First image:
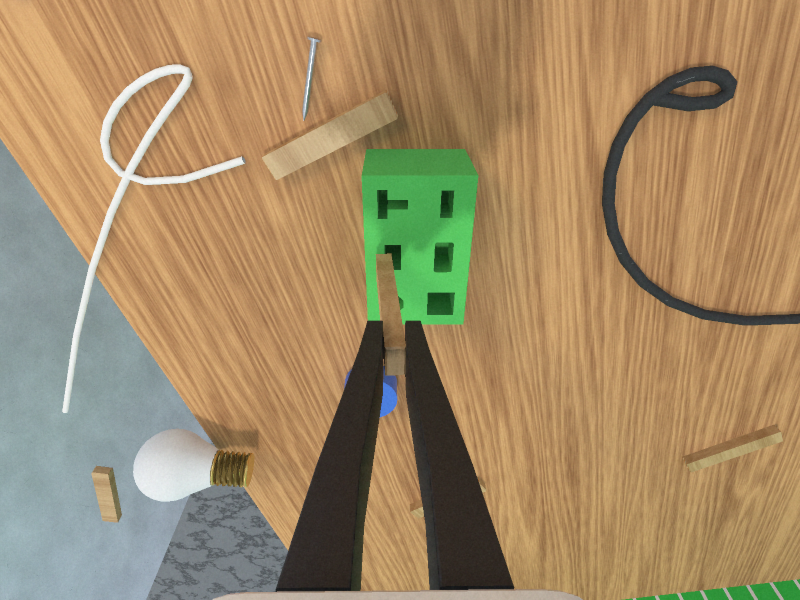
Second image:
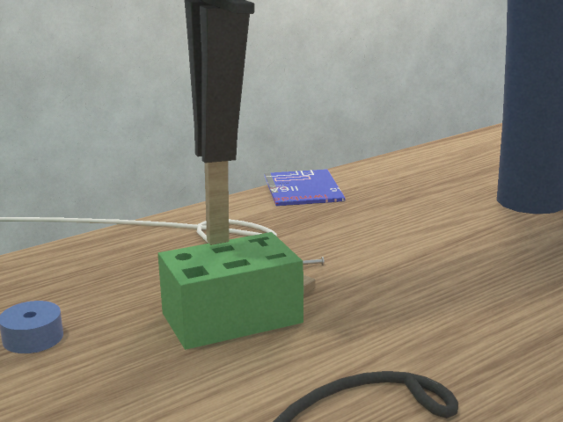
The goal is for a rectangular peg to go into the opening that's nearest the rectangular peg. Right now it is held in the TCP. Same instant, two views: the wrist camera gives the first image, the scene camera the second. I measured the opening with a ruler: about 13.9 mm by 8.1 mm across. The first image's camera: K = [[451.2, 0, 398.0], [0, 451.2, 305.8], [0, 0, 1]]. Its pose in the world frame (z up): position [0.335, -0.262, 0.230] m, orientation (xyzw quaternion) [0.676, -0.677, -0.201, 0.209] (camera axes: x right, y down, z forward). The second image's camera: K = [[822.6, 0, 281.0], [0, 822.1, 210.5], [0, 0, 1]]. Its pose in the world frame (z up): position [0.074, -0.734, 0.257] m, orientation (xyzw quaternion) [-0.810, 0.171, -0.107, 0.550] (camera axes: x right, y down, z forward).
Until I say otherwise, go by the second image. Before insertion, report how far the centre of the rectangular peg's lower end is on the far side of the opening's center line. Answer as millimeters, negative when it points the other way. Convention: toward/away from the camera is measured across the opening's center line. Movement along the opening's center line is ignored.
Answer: 3.7
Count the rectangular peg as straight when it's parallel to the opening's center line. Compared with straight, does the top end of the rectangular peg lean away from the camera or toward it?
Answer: toward
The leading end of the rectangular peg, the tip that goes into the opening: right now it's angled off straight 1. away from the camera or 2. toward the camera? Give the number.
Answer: 1
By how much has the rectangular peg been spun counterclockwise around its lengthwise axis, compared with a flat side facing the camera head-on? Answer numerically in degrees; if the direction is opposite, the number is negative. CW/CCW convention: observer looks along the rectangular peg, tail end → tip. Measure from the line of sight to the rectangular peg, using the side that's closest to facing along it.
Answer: 19
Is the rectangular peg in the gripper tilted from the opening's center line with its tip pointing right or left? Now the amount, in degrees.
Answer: left, 1°
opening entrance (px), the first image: (392, 257)
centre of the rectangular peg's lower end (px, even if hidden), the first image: (383, 265)
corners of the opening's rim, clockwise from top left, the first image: (384, 245), (401, 245), (401, 270), (385, 270)
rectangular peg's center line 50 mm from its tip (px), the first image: (391, 325)
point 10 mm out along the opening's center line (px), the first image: (392, 267)
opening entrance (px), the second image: (223, 249)
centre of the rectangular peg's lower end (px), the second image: (217, 241)
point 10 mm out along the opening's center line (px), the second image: (222, 235)
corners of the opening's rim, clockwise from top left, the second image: (211, 248), (231, 245), (235, 249), (215, 253)
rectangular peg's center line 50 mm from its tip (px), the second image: (216, 172)
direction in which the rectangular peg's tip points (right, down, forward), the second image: [-0.02, 0.90, 0.43]
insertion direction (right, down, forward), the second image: [0.01, 0.93, 0.37]
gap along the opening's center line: 4.1 mm
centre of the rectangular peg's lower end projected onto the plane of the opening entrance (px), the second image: (218, 247)
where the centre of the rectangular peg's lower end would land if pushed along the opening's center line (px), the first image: (383, 261)
